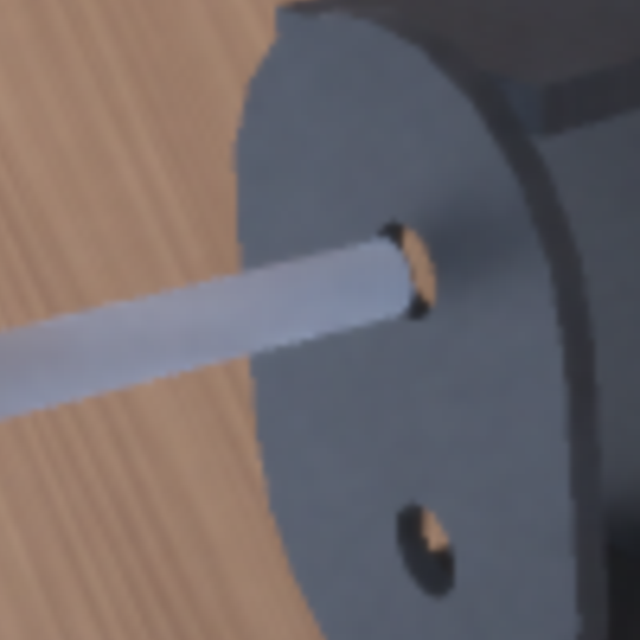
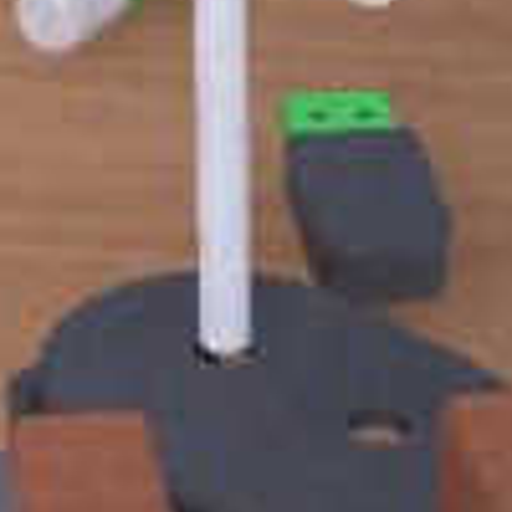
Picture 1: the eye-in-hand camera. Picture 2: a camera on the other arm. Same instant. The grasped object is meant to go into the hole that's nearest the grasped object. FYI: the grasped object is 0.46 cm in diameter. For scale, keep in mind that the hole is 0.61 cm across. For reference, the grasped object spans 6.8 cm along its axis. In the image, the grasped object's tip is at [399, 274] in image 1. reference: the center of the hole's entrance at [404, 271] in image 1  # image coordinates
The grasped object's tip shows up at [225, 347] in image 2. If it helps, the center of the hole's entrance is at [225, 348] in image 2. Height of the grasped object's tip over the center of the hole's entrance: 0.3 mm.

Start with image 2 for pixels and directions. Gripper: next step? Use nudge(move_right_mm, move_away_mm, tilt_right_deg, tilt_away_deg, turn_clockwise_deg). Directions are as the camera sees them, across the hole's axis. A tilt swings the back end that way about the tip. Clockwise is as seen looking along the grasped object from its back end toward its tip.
nudge(0.0, 0.3, 3, -3, 0)
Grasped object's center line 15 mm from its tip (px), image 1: [186, 328]
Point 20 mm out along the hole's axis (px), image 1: [115, 366]
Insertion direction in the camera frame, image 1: [0.85, -0.22, 0.48]
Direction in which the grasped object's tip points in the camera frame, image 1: [0.85, -0.16, 0.51]
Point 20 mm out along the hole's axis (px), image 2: [232, 159]
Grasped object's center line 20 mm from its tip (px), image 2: [222, 152]
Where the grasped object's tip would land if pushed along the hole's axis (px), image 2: [225, 349]
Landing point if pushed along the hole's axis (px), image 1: [402, 273]
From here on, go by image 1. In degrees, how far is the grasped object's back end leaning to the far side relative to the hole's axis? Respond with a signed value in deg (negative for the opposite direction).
-2
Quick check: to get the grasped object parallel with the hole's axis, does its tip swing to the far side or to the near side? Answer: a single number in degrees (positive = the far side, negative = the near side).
-2
